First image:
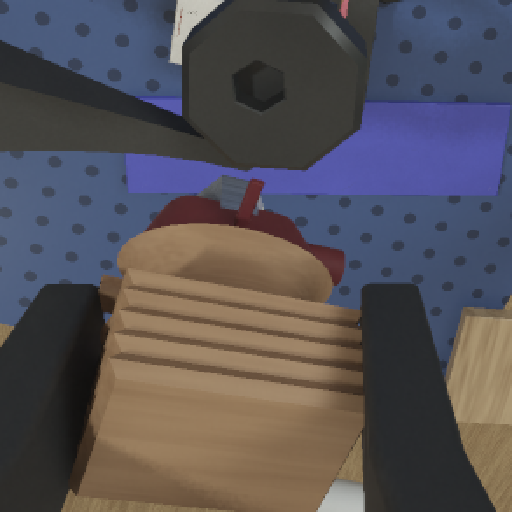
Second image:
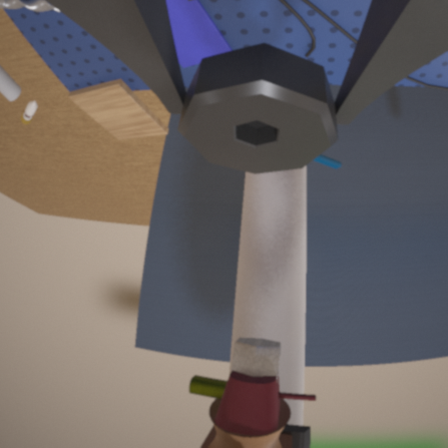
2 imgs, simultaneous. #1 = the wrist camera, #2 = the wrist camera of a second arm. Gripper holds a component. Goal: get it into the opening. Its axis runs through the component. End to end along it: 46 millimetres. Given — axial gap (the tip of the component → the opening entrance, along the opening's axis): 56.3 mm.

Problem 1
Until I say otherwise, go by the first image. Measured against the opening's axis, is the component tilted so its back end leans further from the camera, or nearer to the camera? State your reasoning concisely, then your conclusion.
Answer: If it were straight, the component would be seen about 33° from end-on
It's seen about 39° from end-on
Its back end leans 39 - 33 = 6° further from the camera, so its tip points nearer to the camera
Answer: further

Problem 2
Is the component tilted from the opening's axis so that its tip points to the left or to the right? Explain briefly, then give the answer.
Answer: Tip at [230, 200]
30 mm back along its center line: [226, 343]
If it were straight, that would be at [200, 323]
The difference has a component of 30.7 px to the right
At about 7.48 px/mm, that's 30.7 / 7.48 = 4.1 mm
Its back end leans asin(4.1 / 30) = 8° that way, so its tip points to the left
Answer: left

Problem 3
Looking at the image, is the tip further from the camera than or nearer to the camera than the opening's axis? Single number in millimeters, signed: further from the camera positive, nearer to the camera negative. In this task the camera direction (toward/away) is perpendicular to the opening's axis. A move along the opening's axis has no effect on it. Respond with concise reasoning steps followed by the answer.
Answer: The first image: tip at [230, 200], opening at [258, 87]
The second image: tip at [258, 342], opening at [256, 134]
Let g be the gap along the axis, d the offset away from the first image's camera, and s the offset to the right in the first image
s ≈ 0.0 mm
In the first image it looks 19.9 mm out along the axis: 0.41 g + 0.91 d = 19.9
In the second image it looks 47.1 mm out along the axis: 0.84 g + 0.11 d + 0.53 s = 47.1
Solving: g = 56.5 mm, d = -3.6 mm
Answer: -3.6

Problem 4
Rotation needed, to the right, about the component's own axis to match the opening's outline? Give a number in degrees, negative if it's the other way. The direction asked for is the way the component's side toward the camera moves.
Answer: 7
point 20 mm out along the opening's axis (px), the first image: [249, 123]
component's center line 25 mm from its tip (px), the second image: [247, 434]
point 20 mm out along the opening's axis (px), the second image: [252, 199]
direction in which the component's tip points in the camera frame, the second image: [0.10, -0.92, 0.37]
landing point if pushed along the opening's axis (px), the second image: [268, 134]
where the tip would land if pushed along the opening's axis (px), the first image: [262, 75]
